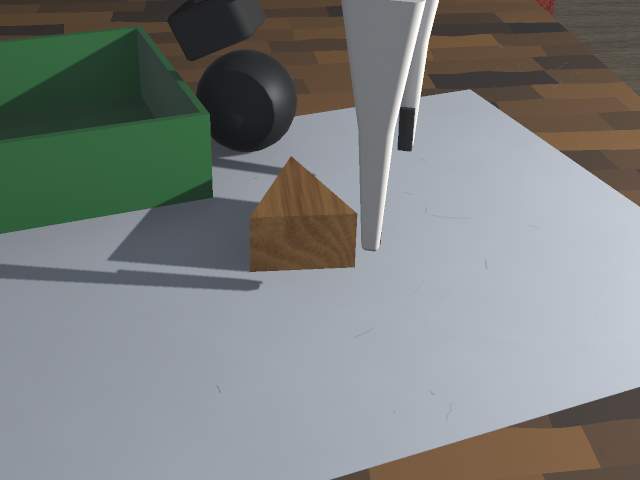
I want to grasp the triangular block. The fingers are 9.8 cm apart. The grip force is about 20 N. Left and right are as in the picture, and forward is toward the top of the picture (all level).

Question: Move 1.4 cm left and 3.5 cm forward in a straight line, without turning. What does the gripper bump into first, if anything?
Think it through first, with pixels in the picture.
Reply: Path of the gripper's tip: [389, 193] to [357, 160]
Height above the table: 2.5 cm to 2.5 cm
After 1.9 cm, a finger hits the triangular block at [347, 213].
Answer: The triangular block
